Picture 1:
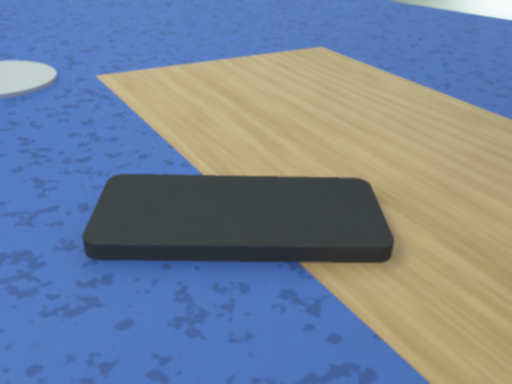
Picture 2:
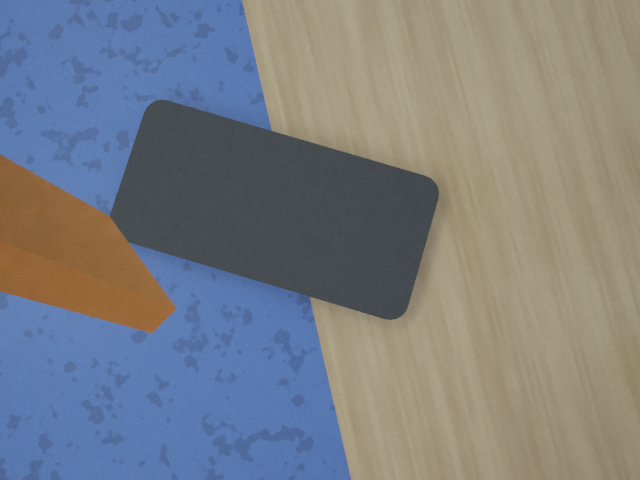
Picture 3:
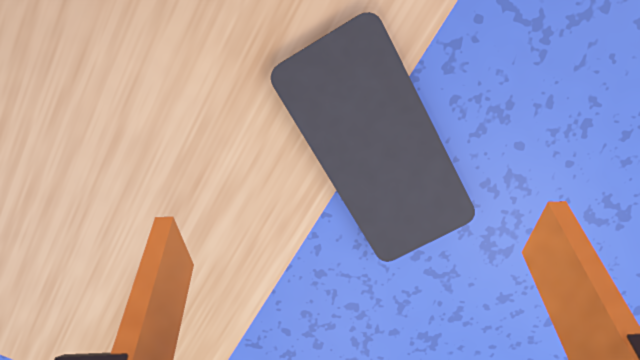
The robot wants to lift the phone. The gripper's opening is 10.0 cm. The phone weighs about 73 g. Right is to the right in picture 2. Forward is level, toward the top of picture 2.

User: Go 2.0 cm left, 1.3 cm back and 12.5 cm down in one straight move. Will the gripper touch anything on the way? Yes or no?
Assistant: No
